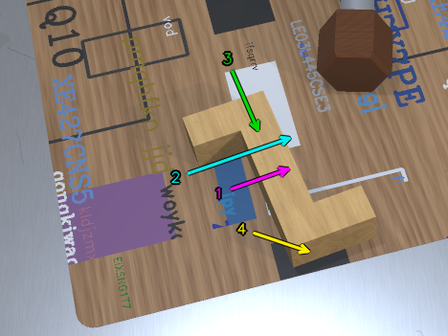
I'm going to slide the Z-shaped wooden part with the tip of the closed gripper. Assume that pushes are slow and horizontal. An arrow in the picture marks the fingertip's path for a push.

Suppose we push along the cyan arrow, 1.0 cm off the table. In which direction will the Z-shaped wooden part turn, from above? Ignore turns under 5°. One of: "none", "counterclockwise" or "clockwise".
clockwise

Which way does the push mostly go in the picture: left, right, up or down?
right

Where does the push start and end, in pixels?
From [188, 173] to [289, 138]
